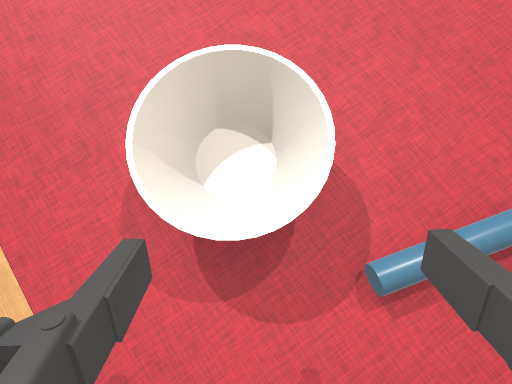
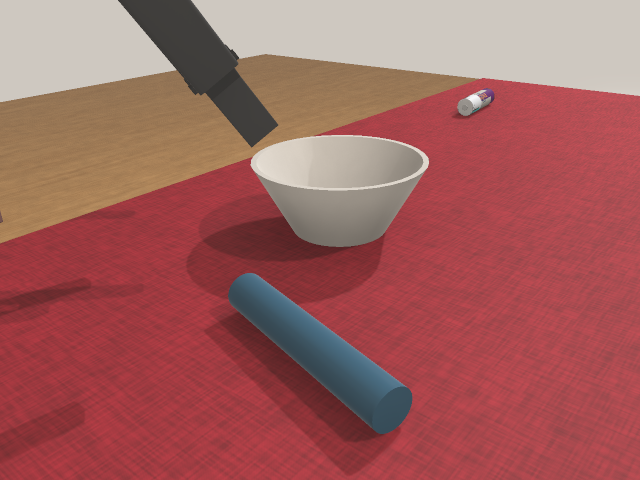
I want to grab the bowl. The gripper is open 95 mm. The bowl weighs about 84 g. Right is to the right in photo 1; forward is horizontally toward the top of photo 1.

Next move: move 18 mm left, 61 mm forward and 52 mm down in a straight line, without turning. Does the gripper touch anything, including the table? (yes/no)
yes
